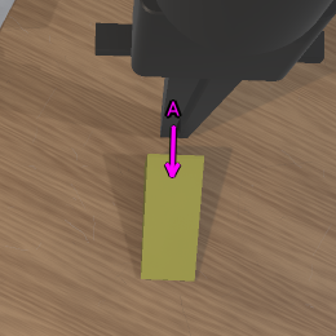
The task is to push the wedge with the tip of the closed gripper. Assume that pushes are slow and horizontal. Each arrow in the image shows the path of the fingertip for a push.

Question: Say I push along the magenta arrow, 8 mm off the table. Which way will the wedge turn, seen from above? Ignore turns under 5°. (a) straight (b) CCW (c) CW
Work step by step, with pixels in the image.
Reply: The push goes from (173, 127) to (172, 175).
In the image, it goes mostly down.
The center of mass is at (171, 204).
The push's line passes through the center of mass.
Pushing down, through the center of mass, slides it with almost no turn.
Answer: a
